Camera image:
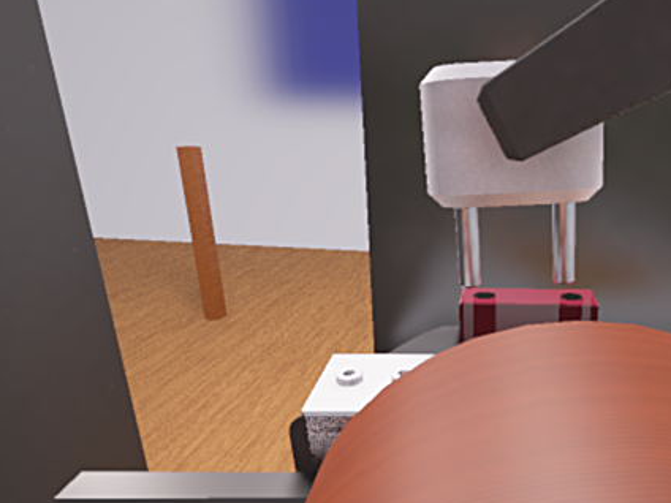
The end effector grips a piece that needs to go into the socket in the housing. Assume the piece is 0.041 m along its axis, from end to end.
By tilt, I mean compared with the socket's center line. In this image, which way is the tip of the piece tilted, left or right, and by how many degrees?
Right, 3 degrees

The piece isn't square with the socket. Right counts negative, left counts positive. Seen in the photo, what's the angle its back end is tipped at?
3°

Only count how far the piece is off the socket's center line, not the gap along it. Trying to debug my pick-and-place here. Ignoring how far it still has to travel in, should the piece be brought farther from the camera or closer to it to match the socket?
Farther

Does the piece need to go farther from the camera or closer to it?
Farther from the camera, by 7.2 mm.

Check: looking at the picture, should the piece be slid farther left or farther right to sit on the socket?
Farther right

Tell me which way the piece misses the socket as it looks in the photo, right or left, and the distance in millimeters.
Left, 2.3 millimeters

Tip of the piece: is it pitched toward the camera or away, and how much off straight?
Toward, 3°
